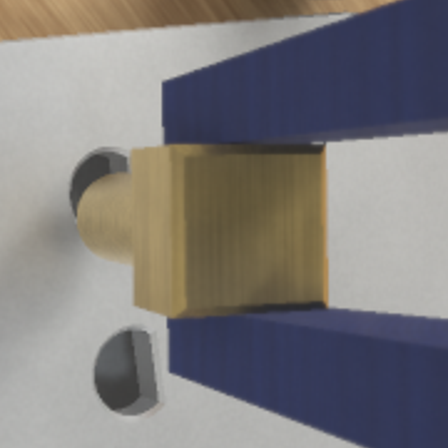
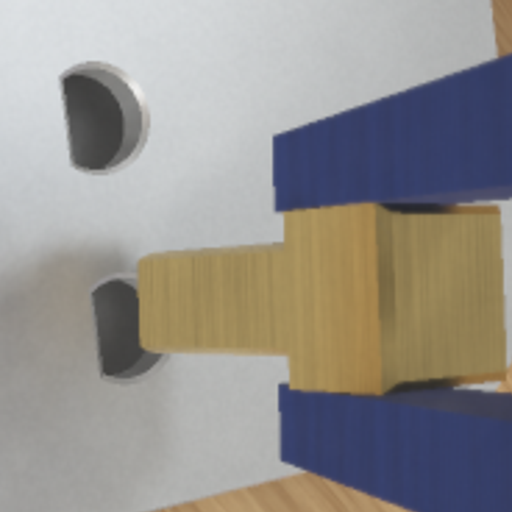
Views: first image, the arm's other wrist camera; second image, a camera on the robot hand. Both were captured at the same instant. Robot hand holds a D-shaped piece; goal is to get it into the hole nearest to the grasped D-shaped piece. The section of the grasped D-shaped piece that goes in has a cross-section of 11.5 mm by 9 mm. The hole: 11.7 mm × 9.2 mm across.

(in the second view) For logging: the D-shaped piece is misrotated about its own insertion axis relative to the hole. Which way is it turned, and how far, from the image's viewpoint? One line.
clockwise 7 degrees
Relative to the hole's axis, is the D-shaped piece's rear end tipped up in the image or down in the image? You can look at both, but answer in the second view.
up
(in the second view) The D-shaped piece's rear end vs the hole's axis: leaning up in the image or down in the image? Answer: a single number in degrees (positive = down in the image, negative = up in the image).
-2
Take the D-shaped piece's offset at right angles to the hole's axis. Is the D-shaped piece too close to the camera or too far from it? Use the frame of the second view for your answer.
Too far
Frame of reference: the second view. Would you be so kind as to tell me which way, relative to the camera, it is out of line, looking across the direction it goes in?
Away from the camera
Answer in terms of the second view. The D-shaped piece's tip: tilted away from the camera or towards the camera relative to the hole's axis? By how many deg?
towards, 11°
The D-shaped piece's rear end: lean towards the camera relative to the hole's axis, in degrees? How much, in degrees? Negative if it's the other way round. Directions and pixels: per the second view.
-11
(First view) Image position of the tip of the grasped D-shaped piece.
(118, 217)
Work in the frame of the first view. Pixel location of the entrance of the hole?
(111, 195)
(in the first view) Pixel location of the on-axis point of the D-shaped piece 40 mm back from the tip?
(242, 228)
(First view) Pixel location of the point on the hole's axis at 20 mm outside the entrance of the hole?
(189, 192)
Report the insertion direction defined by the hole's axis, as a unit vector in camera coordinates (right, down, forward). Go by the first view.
[-0.47, 0.01, 0.88]
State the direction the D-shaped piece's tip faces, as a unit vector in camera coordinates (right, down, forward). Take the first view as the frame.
[-0.30, -0.01, 0.95]
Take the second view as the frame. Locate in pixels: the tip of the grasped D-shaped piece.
(160, 302)
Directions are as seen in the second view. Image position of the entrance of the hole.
(126, 328)
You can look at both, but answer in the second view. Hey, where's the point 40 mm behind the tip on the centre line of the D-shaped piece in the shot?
(426, 295)
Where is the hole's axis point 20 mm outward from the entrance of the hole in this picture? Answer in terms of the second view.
(205, 334)
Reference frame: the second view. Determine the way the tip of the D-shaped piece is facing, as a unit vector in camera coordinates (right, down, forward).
[-0.63, 0.04, 0.78]
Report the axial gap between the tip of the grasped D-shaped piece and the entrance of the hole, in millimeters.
5.4 mm
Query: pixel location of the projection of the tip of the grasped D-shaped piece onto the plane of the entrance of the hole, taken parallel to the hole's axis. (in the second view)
(141, 302)
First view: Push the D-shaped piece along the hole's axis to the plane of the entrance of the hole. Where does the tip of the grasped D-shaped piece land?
(99, 217)
